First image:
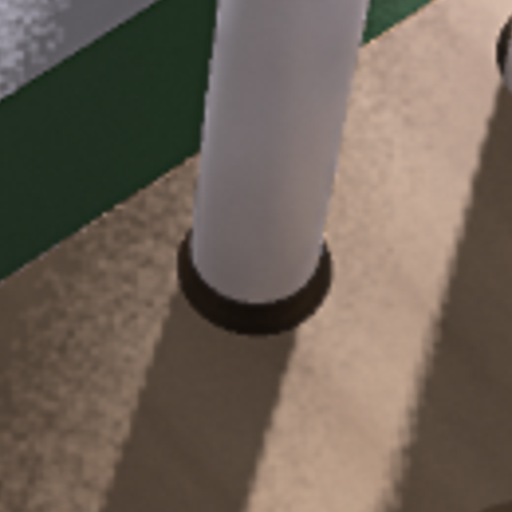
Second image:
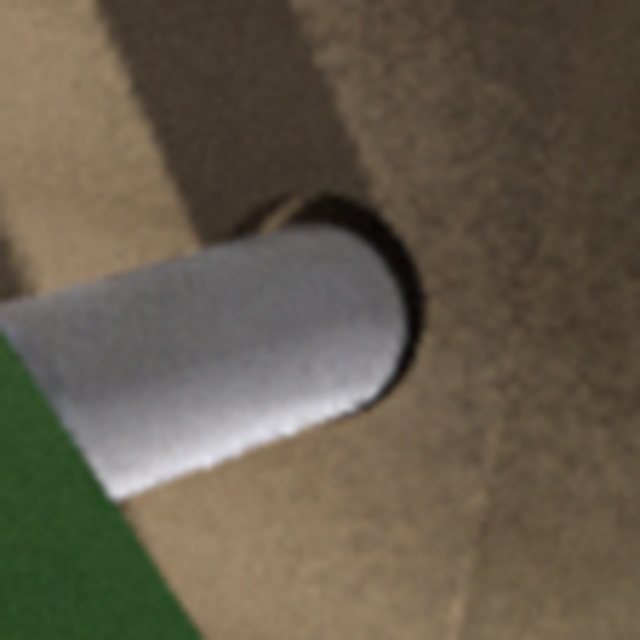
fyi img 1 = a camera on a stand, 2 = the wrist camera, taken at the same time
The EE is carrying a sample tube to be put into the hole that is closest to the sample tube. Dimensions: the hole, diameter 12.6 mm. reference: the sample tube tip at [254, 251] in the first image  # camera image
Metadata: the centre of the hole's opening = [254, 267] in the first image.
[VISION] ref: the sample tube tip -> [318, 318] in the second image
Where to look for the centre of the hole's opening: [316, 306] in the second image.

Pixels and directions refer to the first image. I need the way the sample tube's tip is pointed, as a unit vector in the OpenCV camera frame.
[0.02, 0.45, 0.89]

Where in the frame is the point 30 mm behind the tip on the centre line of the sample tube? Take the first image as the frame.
[285, 49]

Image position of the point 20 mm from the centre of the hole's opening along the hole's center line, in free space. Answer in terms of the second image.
[178, 350]

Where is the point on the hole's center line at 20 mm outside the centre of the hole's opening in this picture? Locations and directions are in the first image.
[272, 138]

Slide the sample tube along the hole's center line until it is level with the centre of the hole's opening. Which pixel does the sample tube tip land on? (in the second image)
[326, 315]

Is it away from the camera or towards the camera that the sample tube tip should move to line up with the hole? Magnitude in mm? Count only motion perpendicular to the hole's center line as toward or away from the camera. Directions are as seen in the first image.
Towards, 1 mm

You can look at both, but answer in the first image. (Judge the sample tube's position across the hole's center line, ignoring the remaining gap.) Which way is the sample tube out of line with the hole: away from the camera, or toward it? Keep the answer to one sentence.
It is out of line away from the camera.

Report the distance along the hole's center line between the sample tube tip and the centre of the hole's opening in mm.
1 mm

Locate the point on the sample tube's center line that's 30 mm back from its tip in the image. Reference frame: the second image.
[98, 390]

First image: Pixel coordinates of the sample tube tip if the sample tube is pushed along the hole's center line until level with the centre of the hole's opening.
[252, 259]

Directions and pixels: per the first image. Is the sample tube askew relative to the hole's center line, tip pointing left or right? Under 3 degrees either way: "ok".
ok
